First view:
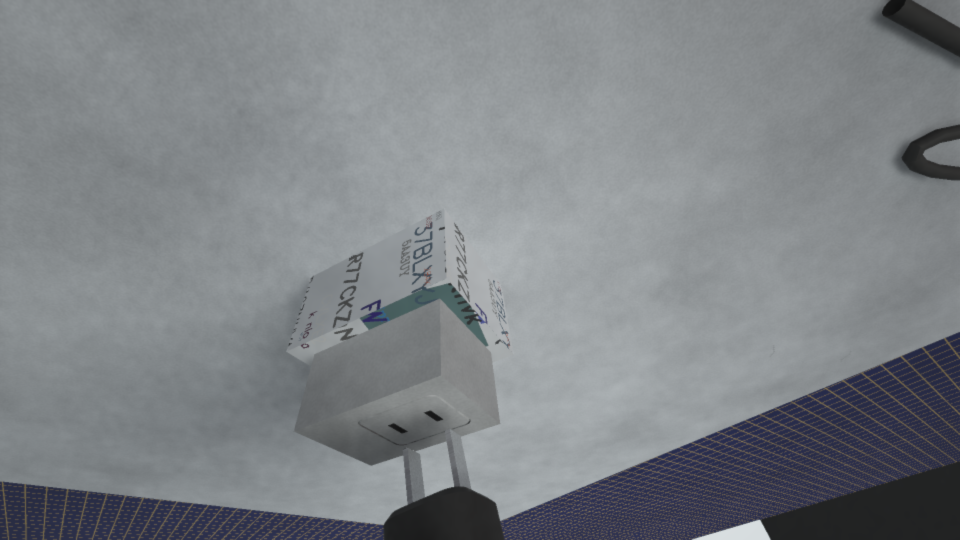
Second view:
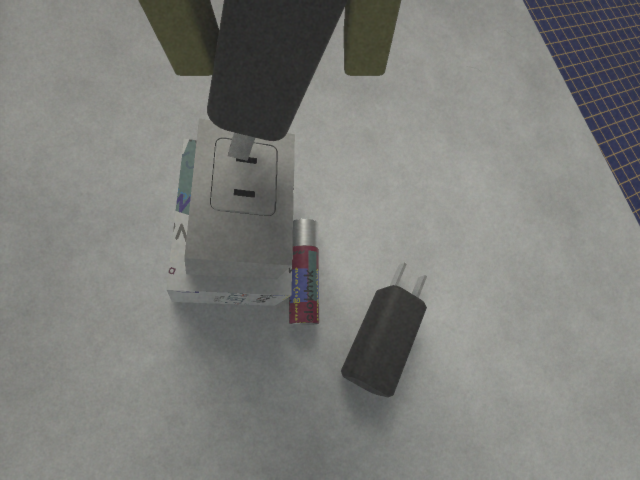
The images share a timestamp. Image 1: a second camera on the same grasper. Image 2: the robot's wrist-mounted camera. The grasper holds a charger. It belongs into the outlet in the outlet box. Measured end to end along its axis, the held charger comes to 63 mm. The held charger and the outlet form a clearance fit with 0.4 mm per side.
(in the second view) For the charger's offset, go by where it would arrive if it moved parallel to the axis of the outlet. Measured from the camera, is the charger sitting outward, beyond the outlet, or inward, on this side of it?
Outward

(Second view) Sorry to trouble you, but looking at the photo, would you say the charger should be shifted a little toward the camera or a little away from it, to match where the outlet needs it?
toward

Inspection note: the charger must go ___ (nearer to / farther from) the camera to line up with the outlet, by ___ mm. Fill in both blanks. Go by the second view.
Nearer to, 7.3 mm

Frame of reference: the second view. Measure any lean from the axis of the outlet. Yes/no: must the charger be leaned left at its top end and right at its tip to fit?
yes

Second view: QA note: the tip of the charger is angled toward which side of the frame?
Left

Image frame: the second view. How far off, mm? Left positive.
4.6 mm

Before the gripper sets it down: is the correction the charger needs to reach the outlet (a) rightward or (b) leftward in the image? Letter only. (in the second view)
a

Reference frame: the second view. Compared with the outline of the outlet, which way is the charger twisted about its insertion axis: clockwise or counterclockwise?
It's twisted clockwise.

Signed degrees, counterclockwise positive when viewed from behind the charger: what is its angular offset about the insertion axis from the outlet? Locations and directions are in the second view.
-3.3

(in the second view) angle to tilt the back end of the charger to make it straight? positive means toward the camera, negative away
+8.0°

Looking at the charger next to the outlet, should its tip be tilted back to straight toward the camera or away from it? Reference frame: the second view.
Its tip should be tilted back away from the camera.

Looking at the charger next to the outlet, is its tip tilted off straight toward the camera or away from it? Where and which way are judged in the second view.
Its tip is tilted off toward the camera.
